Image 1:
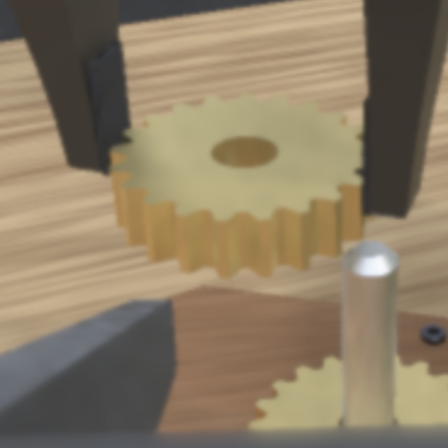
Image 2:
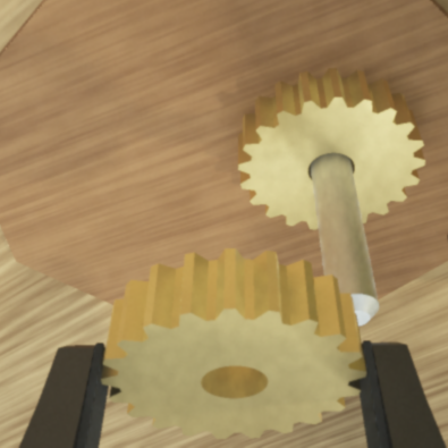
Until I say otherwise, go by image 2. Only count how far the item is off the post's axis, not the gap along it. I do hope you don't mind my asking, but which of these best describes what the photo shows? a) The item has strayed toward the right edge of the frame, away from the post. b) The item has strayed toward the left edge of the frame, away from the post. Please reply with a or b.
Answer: b
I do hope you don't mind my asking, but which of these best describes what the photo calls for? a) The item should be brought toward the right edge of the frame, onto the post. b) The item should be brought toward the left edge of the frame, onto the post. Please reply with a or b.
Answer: a
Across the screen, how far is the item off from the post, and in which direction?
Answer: 21 mm to the left
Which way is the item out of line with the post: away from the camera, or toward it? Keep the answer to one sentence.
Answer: It is out of line toward the camera.
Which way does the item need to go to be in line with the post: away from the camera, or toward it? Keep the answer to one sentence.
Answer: It needs to go away from the camera.
